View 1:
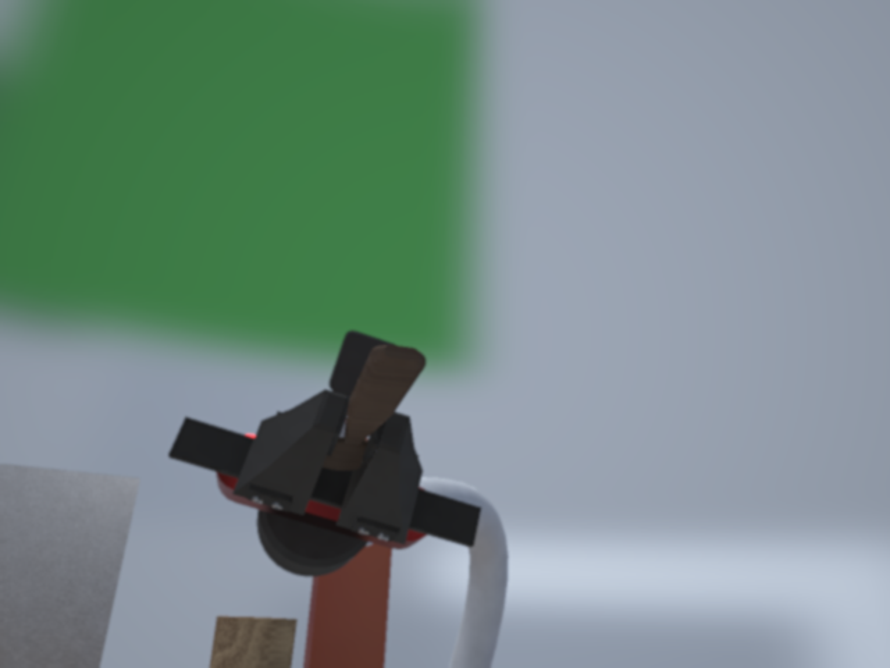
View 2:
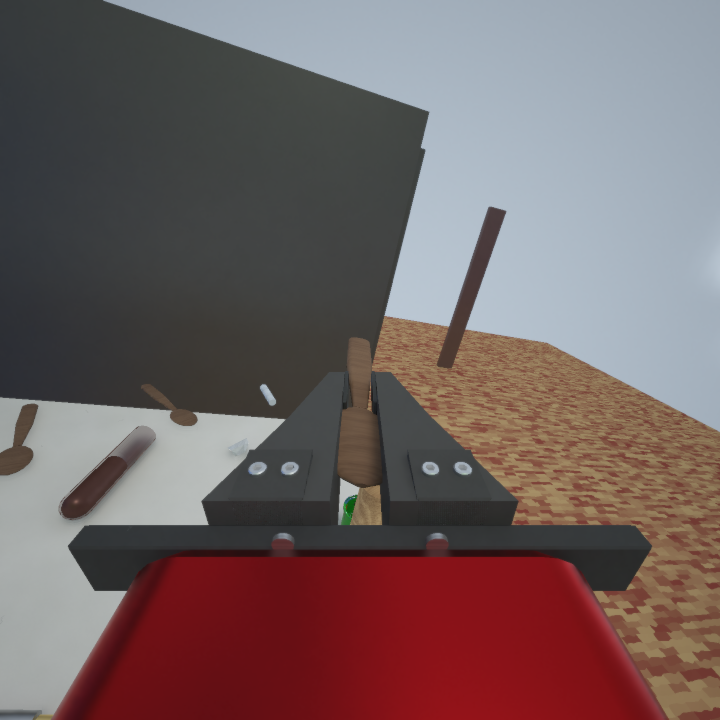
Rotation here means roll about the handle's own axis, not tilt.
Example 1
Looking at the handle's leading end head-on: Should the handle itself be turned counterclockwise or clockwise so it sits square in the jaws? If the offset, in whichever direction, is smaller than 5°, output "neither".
clockwise

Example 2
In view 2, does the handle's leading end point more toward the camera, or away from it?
away

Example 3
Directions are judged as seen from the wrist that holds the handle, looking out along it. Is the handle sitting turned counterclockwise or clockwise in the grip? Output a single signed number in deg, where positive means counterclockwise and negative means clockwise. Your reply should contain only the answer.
-12

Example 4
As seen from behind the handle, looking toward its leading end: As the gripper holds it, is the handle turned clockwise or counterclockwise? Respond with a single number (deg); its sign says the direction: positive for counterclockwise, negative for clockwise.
-12

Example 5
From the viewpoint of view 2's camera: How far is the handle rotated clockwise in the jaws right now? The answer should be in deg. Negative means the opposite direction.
12
